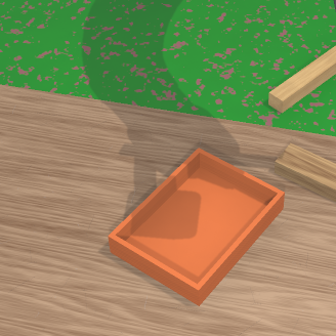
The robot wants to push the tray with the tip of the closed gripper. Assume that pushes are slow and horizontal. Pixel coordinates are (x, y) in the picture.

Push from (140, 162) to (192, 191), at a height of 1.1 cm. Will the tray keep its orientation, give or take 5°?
No
